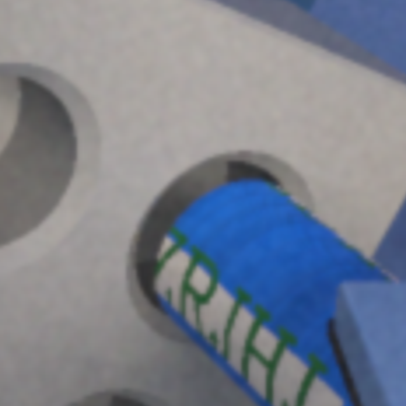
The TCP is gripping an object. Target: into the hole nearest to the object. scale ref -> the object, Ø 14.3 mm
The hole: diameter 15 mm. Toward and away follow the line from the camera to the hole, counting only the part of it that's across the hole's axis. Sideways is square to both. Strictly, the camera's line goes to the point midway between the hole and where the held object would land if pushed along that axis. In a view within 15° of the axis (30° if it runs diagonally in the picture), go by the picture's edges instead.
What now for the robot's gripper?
It's lined up and straight, so push it straight in.
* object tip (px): (230, 256)
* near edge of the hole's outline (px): (170, 202)
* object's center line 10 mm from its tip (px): (290, 310)
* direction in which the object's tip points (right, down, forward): [-0.36, -0.47, 0.81]
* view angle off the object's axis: 40 degrees
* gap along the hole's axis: 1.3 mm
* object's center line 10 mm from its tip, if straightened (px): (290, 310)
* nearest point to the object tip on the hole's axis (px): (230, 256)
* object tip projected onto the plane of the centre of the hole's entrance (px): (223, 250)
